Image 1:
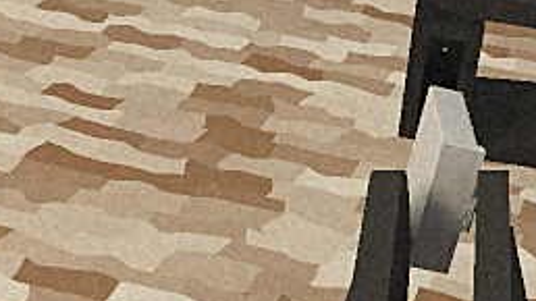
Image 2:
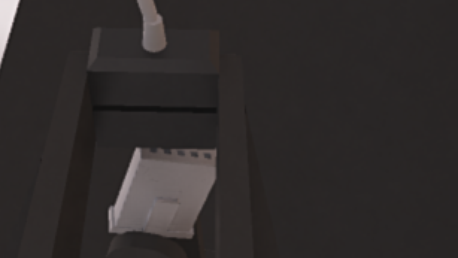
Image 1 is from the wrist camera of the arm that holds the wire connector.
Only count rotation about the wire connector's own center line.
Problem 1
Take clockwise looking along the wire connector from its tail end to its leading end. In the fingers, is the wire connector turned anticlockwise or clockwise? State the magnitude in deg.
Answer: clockwise, 16.7°
